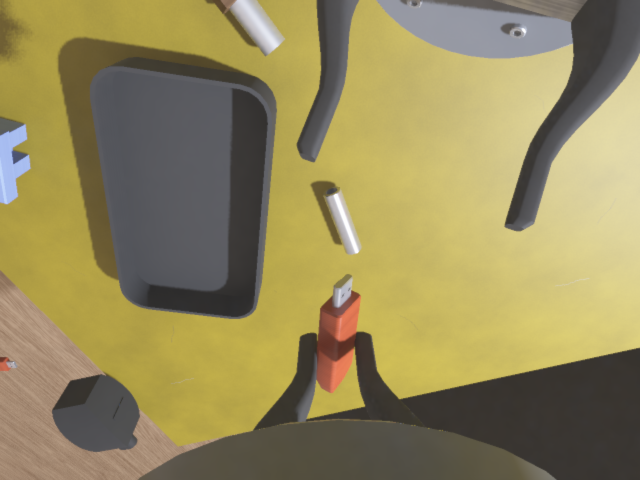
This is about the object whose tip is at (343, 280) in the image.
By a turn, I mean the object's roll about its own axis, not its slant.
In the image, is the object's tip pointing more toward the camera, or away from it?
toward
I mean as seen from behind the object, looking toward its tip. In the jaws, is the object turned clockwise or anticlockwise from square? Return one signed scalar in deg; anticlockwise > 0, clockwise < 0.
+32
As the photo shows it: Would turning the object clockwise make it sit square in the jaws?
no
